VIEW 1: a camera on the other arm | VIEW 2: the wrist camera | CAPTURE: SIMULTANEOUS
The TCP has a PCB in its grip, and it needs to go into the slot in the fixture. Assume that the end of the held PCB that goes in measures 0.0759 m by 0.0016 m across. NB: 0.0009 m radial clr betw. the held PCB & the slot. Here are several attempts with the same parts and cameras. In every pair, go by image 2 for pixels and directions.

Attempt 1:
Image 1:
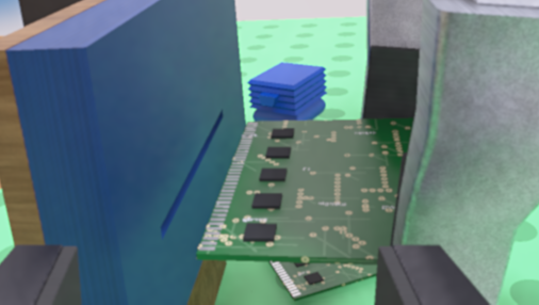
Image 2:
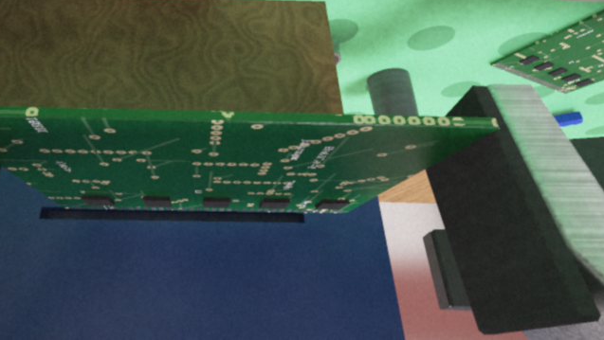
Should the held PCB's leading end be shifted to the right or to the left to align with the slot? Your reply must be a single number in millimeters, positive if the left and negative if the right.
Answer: 10
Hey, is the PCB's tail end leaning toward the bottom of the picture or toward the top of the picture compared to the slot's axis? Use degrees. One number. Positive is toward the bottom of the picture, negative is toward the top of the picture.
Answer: 1
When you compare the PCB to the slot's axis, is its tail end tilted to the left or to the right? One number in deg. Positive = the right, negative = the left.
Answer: 0
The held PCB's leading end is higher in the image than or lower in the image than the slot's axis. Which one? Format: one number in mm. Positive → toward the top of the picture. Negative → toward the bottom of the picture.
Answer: 0
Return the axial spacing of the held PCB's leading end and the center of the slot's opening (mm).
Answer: 11 mm

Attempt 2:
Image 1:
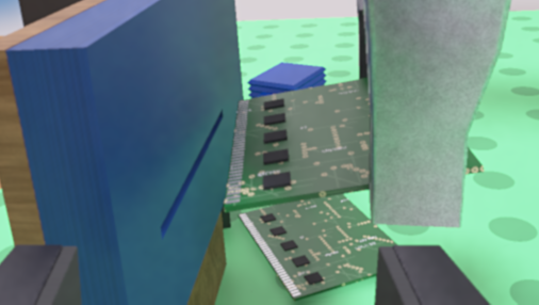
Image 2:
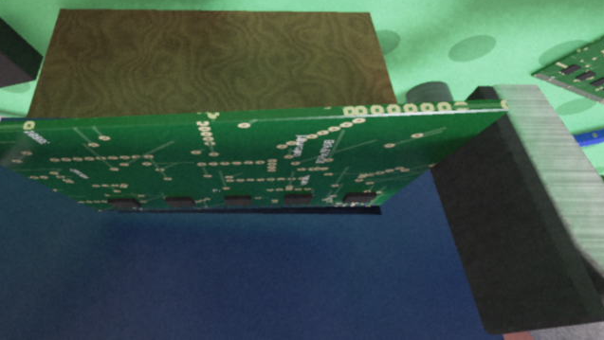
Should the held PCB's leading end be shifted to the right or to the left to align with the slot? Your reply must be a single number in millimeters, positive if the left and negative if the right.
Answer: -4
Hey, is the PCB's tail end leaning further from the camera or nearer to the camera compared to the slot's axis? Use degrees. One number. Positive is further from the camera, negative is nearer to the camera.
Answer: -9
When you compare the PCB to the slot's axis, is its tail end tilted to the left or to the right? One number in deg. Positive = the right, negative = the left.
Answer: -5
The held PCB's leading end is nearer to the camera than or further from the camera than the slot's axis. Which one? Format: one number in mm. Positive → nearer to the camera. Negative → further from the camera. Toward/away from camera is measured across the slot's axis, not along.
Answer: 4
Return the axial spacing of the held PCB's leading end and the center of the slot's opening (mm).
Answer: 10 mm

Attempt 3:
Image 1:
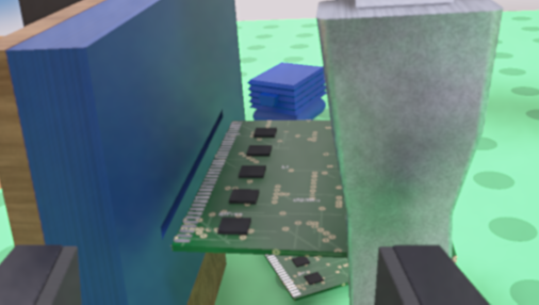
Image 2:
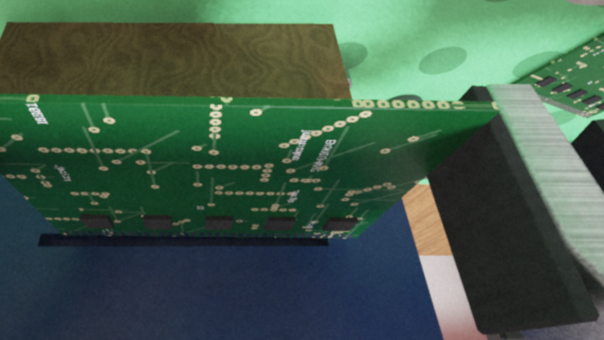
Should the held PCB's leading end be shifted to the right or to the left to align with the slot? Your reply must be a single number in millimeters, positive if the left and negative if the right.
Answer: 7
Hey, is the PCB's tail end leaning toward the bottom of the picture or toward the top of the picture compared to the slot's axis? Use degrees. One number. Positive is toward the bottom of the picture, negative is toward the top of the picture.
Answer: 0
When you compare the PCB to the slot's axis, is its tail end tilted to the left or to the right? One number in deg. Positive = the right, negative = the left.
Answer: 0
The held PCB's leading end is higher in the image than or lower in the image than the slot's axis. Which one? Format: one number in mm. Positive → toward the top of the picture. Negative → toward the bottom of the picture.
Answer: 0
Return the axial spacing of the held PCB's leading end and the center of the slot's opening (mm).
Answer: 5 mm

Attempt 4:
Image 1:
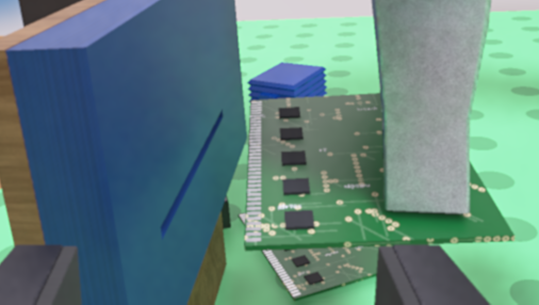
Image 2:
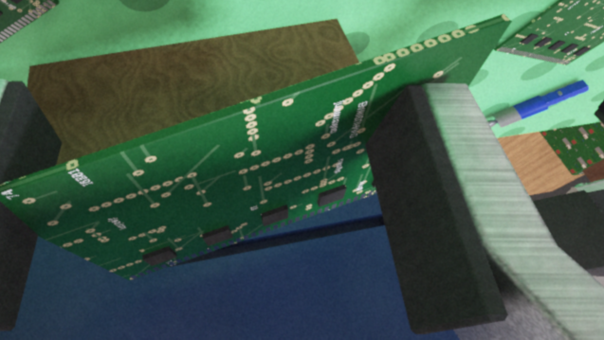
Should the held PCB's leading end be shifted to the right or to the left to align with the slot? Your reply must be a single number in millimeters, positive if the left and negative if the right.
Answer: 1
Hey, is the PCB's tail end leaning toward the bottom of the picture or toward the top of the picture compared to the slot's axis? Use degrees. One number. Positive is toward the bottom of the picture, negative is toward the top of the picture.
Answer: 1
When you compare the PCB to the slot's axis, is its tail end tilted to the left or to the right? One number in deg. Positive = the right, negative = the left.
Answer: -7
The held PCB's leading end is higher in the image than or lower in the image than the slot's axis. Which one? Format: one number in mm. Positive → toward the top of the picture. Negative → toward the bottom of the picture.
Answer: 0
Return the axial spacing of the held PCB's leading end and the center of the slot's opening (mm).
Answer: 15 mm
